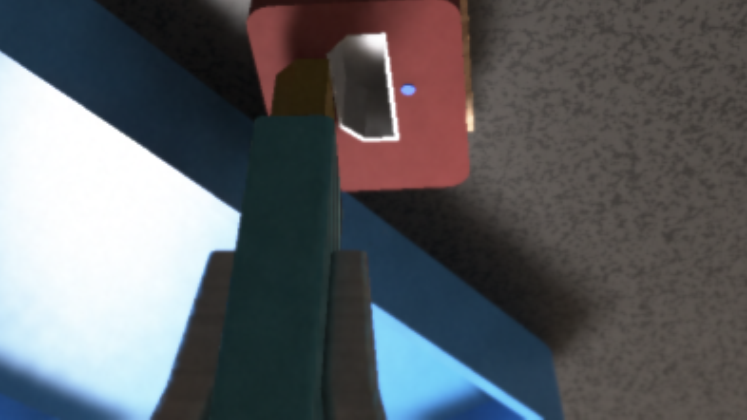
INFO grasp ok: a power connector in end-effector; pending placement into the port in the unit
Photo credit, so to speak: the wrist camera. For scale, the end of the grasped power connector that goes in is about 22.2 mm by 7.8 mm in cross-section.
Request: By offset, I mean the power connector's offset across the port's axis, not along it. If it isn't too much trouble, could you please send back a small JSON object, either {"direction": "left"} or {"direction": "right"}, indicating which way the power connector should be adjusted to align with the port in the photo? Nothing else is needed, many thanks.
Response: {"direction": "right"}

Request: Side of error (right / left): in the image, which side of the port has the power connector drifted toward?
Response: Left

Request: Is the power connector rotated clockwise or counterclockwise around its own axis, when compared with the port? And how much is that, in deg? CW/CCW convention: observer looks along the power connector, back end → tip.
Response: 4.0° clockwise

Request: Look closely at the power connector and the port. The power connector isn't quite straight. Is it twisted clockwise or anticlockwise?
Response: clockwise

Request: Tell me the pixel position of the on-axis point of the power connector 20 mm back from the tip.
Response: [294, 231]

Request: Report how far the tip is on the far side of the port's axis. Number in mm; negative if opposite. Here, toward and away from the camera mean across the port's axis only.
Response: 1

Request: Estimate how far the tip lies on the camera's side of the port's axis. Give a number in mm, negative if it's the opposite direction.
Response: -1

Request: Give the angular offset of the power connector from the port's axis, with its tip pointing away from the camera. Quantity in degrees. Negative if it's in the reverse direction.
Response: -2.4

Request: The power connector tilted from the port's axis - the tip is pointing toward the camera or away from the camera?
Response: Toward

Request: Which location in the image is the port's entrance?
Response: [362, 90]

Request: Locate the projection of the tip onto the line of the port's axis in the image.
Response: [361, 105]

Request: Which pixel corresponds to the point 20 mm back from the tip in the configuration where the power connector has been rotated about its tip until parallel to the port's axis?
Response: [293, 227]

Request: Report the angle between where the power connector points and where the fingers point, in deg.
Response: 3.2

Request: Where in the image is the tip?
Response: [307, 107]

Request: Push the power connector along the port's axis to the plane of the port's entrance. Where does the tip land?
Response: [309, 93]

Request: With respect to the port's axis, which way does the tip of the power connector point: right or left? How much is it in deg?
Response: 0.4° left
